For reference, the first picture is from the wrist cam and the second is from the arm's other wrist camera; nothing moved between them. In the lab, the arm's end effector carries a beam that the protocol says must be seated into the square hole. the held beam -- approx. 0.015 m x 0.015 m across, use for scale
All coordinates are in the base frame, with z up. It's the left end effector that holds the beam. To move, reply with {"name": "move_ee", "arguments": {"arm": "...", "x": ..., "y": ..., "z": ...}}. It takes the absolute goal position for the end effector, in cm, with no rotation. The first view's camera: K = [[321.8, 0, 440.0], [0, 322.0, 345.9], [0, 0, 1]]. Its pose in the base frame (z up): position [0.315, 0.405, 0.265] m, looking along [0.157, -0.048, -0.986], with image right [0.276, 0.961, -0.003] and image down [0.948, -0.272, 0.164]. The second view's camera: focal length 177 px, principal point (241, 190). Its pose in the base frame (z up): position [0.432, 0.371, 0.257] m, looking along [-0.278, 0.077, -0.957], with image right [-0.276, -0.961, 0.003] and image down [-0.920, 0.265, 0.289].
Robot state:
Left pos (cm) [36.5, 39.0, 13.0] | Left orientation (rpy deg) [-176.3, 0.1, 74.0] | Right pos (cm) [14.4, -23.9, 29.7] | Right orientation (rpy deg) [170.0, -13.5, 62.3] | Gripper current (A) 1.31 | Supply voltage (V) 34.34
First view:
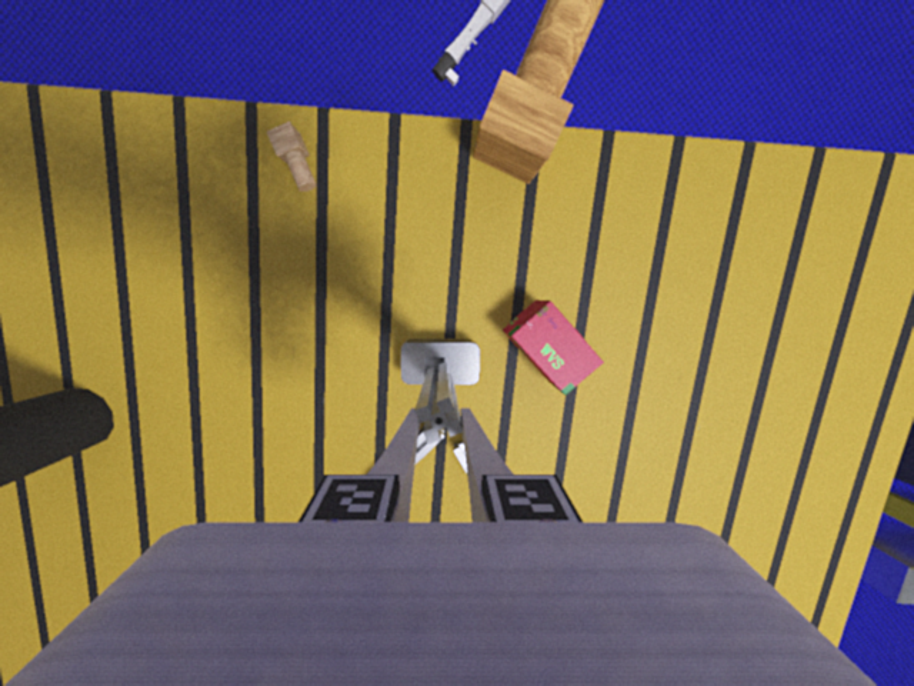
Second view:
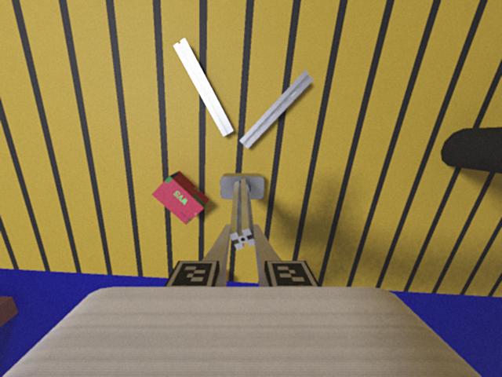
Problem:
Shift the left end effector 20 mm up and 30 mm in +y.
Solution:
{"name": "move_ee", "arguments": {"arm": "left", "x": 36.5, "y": 42.0, "z": 15.0}}
